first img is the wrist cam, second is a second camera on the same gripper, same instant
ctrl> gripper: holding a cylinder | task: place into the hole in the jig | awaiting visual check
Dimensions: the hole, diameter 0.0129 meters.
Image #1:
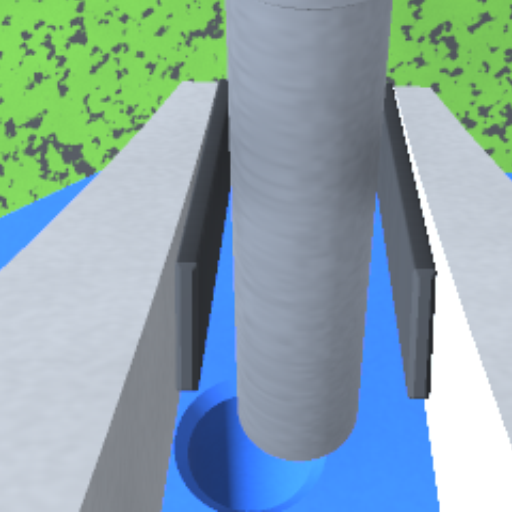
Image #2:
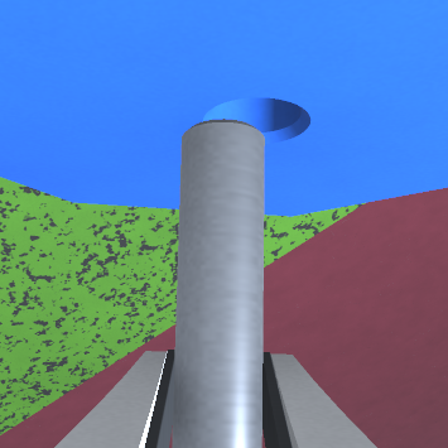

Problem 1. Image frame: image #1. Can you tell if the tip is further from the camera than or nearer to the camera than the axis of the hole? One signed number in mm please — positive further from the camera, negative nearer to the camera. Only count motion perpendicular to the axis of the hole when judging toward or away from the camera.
3.7
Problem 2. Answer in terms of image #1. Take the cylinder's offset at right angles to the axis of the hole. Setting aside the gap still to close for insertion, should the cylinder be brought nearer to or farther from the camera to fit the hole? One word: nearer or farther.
nearer
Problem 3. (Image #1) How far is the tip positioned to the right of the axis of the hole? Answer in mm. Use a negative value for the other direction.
4.9
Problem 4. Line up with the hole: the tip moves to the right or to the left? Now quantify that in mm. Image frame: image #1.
4.9 mm left
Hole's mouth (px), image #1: (250, 443)
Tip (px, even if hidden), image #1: (297, 410)
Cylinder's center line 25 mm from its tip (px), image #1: (301, 254)
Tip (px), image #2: (223, 134)
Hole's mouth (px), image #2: (256, 122)
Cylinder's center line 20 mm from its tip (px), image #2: (220, 263)
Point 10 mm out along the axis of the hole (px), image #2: (255, 188)
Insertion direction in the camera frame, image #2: [0.03, -0.98, 0.17]
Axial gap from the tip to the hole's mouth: 0.2 mm
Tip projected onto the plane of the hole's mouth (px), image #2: (223, 133)
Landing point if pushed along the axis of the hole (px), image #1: (297, 411)
